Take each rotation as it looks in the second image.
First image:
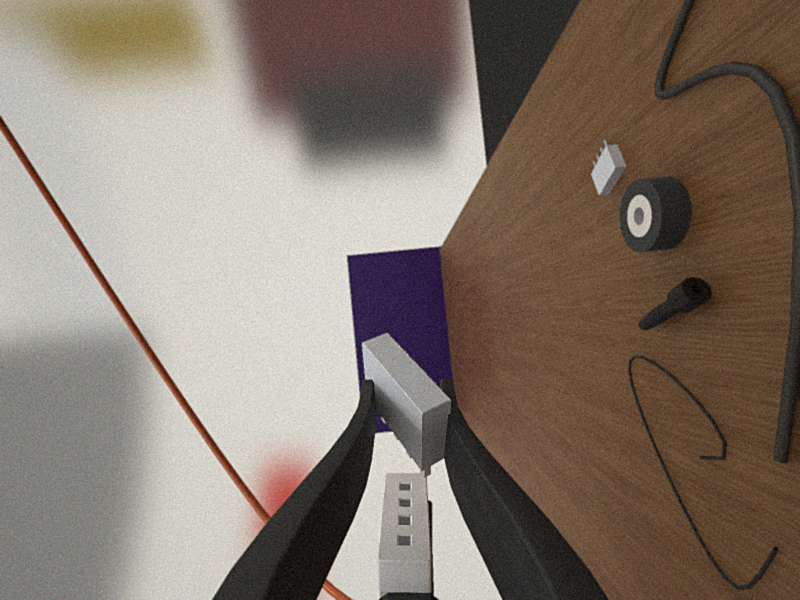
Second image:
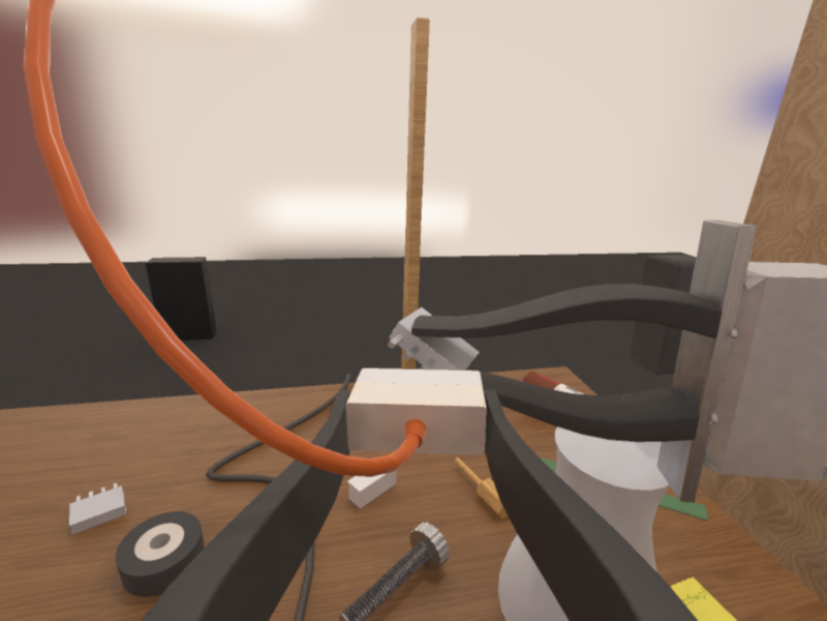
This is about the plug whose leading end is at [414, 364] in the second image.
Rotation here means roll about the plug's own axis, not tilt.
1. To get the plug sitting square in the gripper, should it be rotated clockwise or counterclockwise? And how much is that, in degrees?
counterclockwise, 31.8°
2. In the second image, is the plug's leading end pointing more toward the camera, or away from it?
toward
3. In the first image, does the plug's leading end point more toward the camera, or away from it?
away
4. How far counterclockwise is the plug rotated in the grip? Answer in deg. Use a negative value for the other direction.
-31.8
